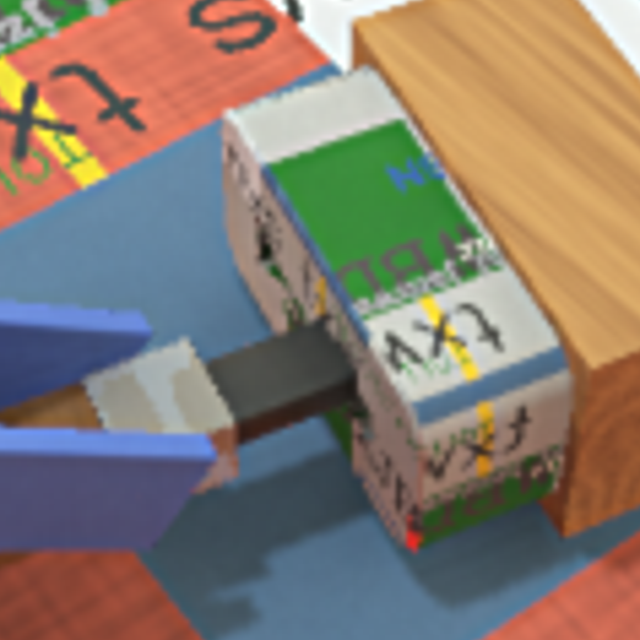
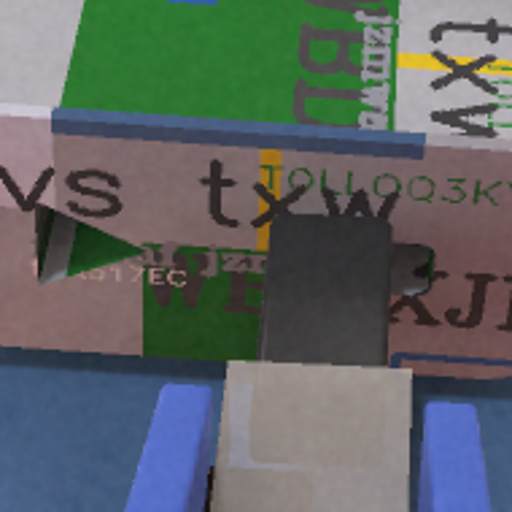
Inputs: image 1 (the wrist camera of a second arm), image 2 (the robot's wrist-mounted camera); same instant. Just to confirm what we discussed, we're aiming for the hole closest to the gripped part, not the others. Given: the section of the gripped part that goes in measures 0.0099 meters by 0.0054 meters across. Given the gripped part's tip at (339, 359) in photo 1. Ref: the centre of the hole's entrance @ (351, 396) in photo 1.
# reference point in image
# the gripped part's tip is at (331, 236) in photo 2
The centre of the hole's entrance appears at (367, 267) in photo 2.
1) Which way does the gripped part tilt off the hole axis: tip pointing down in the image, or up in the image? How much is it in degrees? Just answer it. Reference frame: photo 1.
0°

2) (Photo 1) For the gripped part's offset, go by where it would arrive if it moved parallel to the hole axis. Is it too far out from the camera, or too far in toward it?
Too far in toward the camera, 1.3 mm.

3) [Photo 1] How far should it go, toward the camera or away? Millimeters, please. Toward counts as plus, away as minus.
-1.3 mm

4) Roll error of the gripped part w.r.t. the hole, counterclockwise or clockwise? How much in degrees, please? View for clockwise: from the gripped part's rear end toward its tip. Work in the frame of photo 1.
counterclockwise, 2°

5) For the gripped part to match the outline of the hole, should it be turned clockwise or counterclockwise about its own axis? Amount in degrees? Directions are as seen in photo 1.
clockwise, 2°

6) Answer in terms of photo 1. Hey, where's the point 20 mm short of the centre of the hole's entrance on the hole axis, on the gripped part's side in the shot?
(194, 457)

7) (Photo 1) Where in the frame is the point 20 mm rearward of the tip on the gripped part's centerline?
(181, 419)

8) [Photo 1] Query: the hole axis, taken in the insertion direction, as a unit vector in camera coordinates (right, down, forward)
[0.89, -0.32, 0.33]

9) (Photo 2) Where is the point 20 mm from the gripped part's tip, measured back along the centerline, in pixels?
(315, 454)

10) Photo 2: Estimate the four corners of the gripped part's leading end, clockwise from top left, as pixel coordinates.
(273, 212), (390, 217), (388, 260), (274, 255)

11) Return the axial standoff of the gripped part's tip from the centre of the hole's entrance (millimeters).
0.2 mm

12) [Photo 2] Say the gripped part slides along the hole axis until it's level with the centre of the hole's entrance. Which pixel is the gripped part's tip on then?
(331, 235)

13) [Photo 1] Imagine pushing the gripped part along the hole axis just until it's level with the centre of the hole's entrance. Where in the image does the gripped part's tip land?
(340, 358)
